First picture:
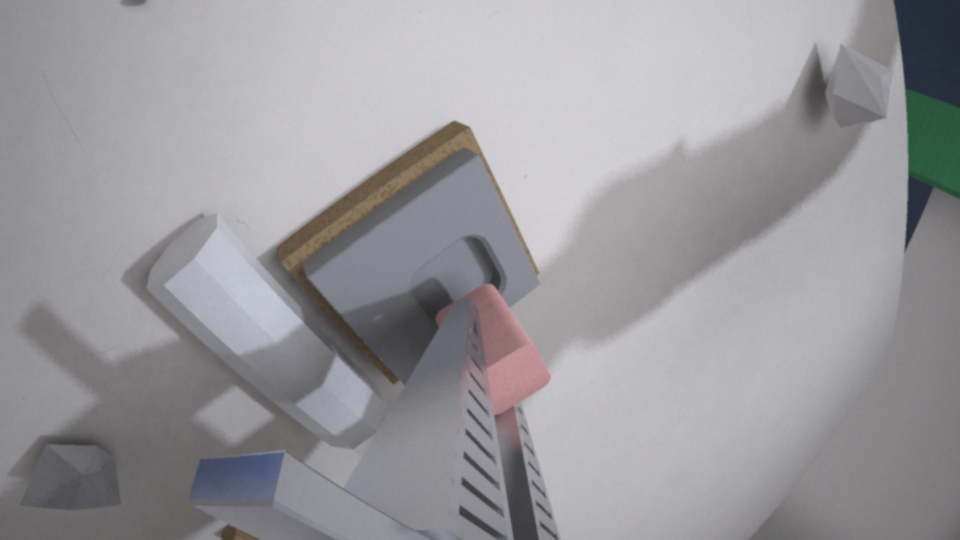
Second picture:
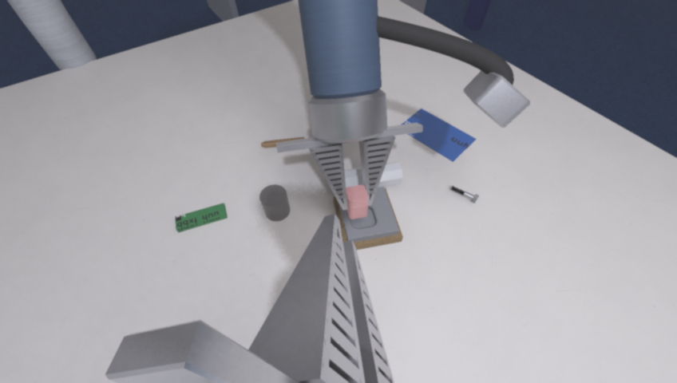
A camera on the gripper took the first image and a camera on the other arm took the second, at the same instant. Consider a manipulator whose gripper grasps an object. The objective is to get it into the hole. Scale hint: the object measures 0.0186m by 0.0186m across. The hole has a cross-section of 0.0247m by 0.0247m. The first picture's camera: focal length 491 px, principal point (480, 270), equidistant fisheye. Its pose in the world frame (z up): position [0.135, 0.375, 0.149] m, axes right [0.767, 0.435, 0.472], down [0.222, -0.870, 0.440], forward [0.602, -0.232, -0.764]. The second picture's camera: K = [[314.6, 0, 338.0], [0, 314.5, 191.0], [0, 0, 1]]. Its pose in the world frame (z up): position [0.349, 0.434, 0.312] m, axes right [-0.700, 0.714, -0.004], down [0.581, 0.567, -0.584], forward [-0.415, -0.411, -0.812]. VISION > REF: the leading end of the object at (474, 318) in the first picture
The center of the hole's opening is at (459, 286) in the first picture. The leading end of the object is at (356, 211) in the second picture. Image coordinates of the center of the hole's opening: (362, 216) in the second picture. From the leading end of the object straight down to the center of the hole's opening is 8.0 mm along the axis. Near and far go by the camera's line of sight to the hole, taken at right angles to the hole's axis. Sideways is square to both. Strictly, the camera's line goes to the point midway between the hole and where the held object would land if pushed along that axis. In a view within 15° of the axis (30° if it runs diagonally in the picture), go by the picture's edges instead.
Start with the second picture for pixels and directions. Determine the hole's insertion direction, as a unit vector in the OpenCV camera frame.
[0.00, 0.58, 0.81]
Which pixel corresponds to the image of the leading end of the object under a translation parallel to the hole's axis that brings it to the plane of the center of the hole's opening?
(356, 215)
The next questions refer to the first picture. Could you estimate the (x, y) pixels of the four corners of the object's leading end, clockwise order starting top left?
(431, 315), (490, 279), (513, 321), (459, 353)
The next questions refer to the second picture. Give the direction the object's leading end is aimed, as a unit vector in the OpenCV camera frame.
[0.04, 0.69, 0.72]
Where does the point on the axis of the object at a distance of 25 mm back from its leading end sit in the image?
(356, 193)
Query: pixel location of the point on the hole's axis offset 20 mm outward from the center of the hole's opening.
(363, 205)
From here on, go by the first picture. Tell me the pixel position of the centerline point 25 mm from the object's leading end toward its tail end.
(509, 379)
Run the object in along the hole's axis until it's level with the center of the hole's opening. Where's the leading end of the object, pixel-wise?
(461, 304)
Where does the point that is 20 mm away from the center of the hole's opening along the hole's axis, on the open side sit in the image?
(494, 323)
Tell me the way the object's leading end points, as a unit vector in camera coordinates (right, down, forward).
[-0.35, -0.53, 0.77]
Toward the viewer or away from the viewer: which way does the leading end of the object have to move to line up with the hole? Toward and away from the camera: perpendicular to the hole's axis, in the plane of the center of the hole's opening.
Toward
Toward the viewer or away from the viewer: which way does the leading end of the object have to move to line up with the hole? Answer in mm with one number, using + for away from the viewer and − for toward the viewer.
-5.5
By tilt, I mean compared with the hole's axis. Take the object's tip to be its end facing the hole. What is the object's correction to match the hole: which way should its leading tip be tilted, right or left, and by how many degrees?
Left, 9 degrees
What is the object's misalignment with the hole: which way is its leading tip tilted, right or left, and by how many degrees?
Right, 9 degrees
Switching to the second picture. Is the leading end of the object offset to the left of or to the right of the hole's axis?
Left
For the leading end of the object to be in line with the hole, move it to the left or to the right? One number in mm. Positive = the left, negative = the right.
-6.3
